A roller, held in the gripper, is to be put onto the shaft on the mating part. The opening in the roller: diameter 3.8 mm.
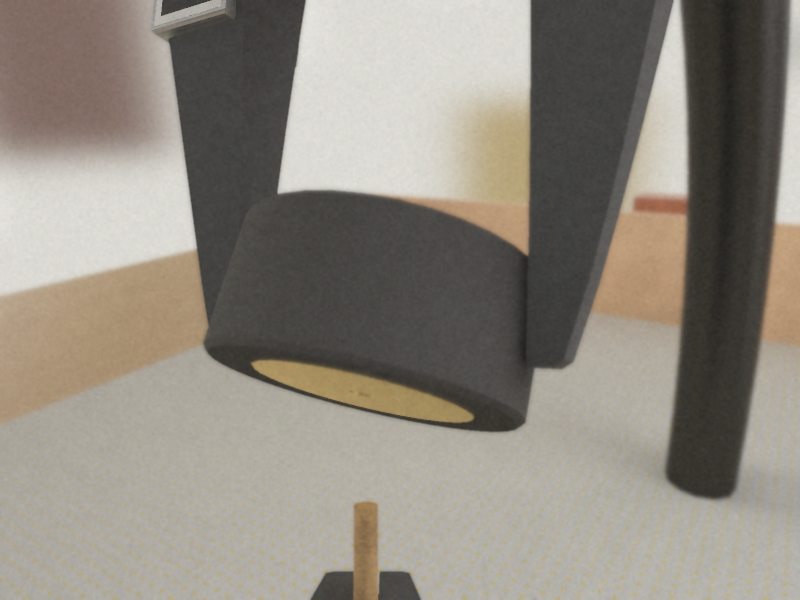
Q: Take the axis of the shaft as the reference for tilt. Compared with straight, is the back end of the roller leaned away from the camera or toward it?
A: Away from the camera

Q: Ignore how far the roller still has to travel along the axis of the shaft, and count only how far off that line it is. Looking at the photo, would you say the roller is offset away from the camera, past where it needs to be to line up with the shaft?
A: Yes

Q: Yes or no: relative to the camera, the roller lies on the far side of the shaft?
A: Yes

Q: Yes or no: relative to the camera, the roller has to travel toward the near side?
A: Yes

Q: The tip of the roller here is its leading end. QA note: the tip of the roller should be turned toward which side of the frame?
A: Right

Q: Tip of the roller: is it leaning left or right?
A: Left.

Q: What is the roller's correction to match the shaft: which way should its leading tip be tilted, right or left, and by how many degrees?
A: Right, 14 degrees
